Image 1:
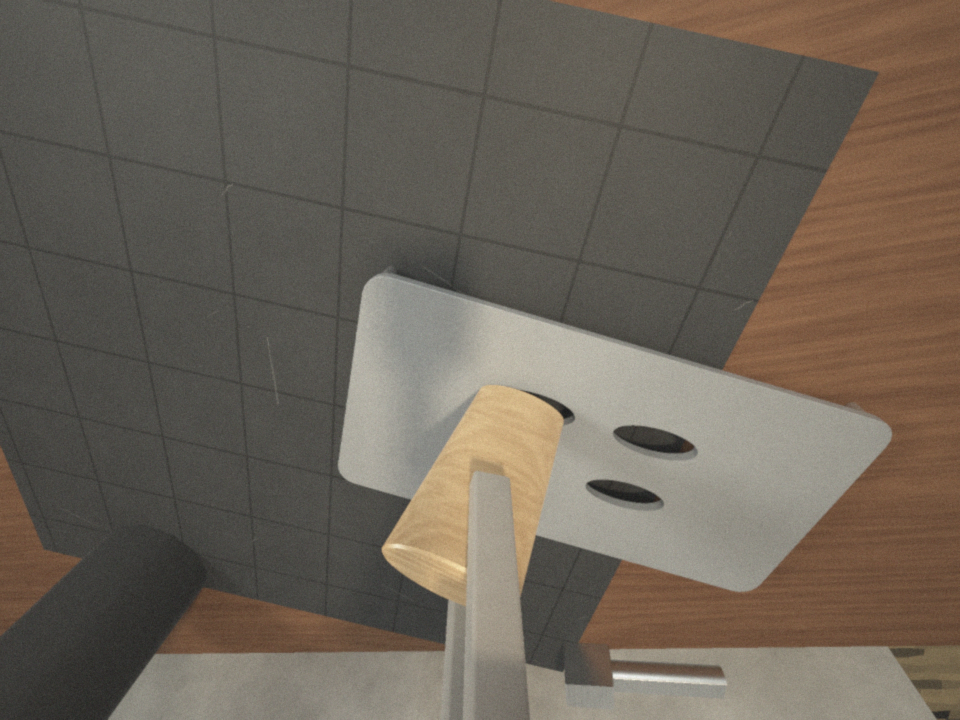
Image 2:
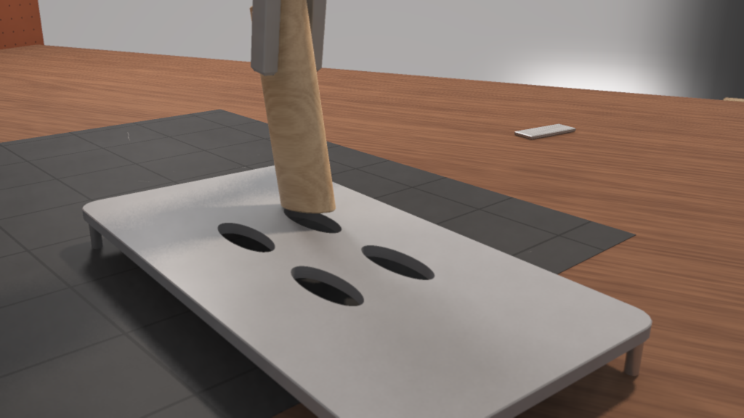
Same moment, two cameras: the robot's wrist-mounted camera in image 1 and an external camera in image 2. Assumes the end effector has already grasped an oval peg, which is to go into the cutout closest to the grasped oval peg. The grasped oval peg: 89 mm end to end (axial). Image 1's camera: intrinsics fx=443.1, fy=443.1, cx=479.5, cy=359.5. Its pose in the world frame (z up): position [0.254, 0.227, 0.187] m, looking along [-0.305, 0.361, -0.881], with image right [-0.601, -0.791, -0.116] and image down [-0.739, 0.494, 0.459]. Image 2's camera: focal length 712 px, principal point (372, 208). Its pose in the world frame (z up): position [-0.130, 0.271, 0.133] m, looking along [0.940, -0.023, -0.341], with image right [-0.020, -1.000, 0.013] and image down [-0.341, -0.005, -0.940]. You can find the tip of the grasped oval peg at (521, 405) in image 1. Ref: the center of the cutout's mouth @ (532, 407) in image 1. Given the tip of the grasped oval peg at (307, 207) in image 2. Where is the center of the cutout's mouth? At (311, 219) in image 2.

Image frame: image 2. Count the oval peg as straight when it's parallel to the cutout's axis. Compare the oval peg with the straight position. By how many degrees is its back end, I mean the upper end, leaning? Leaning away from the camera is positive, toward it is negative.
+8°
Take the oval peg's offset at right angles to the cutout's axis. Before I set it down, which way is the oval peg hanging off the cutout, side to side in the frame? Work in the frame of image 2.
Left
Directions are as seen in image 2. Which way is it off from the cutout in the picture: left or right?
Left
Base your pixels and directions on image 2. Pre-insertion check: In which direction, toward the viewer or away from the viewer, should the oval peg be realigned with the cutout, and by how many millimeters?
Toward the viewer, 5.6 mm
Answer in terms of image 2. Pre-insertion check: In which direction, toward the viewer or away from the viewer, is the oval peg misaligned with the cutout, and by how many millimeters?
Away from the viewer, 5.6 mm
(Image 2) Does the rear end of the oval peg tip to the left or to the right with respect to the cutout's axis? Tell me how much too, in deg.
left, 7°
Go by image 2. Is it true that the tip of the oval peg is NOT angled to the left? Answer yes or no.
yes
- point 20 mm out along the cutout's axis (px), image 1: (531, 435)
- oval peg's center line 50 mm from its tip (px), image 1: (488, 481)
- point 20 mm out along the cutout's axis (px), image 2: (310, 176)
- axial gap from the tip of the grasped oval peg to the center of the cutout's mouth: 3.6 mm
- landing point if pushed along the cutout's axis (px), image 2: (307, 215)
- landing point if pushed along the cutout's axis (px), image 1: (521, 401)
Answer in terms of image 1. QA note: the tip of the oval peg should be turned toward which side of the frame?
Left
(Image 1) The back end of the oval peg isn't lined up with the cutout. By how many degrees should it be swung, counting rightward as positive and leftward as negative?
+11°
